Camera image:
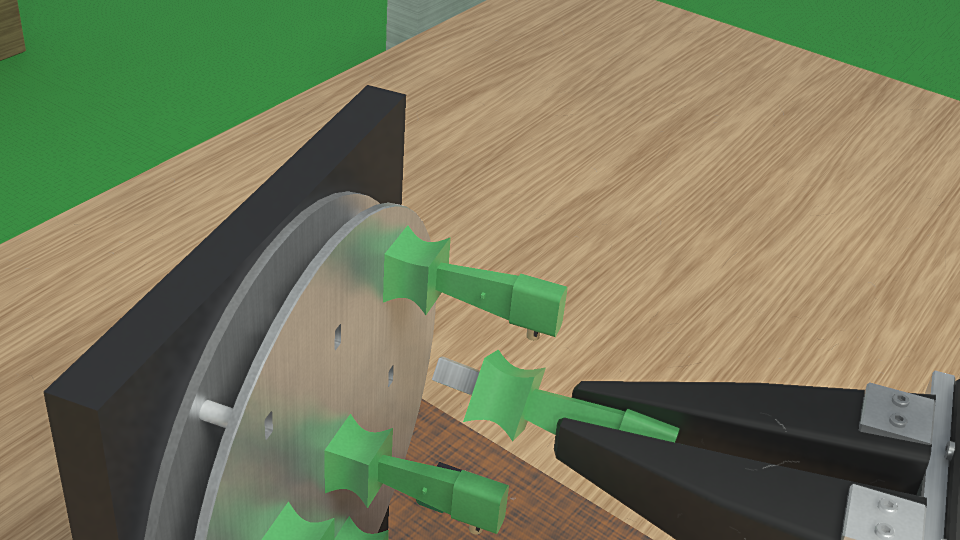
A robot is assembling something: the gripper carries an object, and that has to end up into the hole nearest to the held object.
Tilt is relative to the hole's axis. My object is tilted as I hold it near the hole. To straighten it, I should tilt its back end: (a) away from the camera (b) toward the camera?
b
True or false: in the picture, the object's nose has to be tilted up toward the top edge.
False
